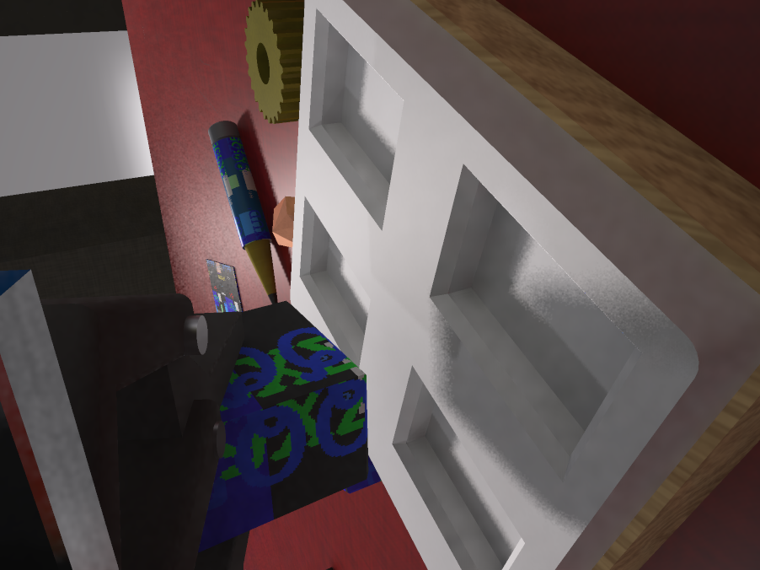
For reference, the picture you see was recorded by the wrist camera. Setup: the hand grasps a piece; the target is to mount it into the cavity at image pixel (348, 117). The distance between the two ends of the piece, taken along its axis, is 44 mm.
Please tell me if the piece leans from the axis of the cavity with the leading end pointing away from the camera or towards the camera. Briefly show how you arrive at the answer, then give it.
If it were straight, the piece would be seen about 73° from end-on
It's seen about 69° from end-on
Its tail end leans 73 - 69 = 4° towards the camera, so its leading end points away from the camera
=> Away

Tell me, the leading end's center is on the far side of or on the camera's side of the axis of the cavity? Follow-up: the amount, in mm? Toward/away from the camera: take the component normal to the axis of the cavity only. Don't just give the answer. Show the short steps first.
Leading end at (327, 382), cavity at (348, 117)
Gap along the axis ≈ 14.4 mm
Pushed straight in, it lands at (395, 361)
Its miss has a component of 6.5 px away from the camera
Scale that way ≈ 2.09 px/mm
Offset = 6.5 / 2.09 = 3.1 mm
=> Far side, 3.1 mm

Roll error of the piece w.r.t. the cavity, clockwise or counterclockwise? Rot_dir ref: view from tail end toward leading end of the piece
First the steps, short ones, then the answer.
Across its leading end, its midline runs from (325, 336) to (329, 426)
Matched to the cavity, that would run from (334, 347) to (321, 414)
So it's rolled about 20° counterclockwise
=> Counterclockwise

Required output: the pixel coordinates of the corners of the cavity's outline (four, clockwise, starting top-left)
(319, 22), (396, 105), (378, 216), (312, 125)

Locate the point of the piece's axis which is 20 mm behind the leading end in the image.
(222, 418)

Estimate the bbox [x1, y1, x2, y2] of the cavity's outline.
[312, 22, 396, 216]

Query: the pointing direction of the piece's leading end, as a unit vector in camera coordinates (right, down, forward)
[0.84, -0.21, 0.50]

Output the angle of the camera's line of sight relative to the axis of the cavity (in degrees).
67°

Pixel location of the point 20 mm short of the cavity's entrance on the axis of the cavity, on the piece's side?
(244, 129)

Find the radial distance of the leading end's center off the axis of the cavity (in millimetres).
47.8 mm
